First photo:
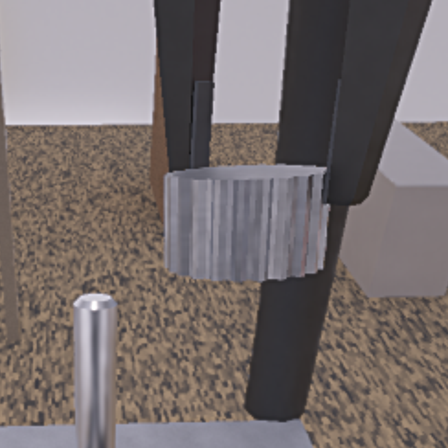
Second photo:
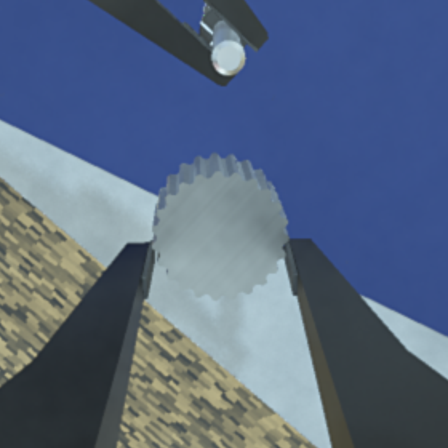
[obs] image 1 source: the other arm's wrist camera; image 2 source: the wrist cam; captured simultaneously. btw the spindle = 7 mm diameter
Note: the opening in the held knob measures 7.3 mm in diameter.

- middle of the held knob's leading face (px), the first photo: (243, 264)
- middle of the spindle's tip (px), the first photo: (95, 297)
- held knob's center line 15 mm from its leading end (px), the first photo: (246, 176)
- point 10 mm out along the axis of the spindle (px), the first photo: (95, 231)
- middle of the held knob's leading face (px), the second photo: (217, 214)
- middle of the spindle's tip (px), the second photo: (228, 58)
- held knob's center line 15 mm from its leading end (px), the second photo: (220, 237)
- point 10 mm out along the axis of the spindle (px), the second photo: (229, 64)
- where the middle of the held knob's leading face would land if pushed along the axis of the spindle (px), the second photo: (217, 213)
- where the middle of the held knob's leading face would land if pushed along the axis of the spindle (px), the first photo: (242, 269)
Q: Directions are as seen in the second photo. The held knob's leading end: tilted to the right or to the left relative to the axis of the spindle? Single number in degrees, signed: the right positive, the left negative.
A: -2
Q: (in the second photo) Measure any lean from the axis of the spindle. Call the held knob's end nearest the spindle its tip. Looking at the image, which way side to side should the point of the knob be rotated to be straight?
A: Right
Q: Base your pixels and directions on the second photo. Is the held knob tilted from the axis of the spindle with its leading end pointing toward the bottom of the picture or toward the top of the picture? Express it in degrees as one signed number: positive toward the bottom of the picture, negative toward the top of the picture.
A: +1
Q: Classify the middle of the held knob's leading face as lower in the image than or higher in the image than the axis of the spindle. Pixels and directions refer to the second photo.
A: lower
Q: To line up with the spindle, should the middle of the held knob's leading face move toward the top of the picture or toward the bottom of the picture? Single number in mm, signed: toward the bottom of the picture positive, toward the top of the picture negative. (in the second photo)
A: -34
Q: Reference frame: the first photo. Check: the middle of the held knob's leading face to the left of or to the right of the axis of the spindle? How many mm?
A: right, 24 mm
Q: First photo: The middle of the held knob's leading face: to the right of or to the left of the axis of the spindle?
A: right
